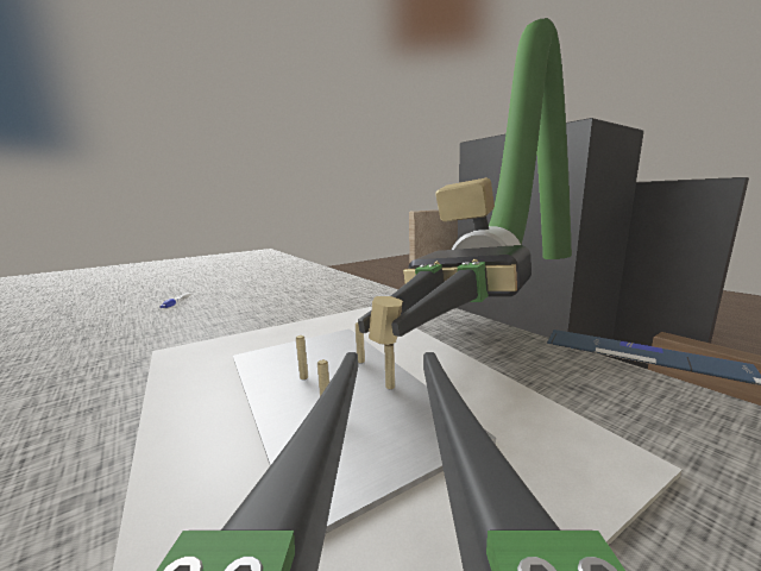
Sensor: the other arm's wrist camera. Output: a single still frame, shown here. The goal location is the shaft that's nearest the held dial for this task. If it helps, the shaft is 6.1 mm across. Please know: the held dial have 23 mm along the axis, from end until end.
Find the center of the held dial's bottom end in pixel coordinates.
[383, 337]

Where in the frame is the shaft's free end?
[389, 343]

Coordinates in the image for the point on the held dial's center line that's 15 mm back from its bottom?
[386, 314]

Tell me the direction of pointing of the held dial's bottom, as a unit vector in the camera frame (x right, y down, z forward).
[-0.12, 0.95, 0.30]

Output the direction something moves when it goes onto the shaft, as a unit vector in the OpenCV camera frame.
[0.03, 0.97, 0.26]

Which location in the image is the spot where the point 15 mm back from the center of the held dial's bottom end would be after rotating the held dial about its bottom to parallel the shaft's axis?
[382, 313]

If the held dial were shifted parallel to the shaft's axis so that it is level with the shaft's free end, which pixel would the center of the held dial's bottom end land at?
[383, 343]

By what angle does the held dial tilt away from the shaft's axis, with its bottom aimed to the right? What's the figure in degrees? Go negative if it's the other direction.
-8

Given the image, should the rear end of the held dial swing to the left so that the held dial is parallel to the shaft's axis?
yes

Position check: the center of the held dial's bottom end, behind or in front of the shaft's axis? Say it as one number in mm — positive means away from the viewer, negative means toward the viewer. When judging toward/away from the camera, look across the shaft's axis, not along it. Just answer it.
-0.7

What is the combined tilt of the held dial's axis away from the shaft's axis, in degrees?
9
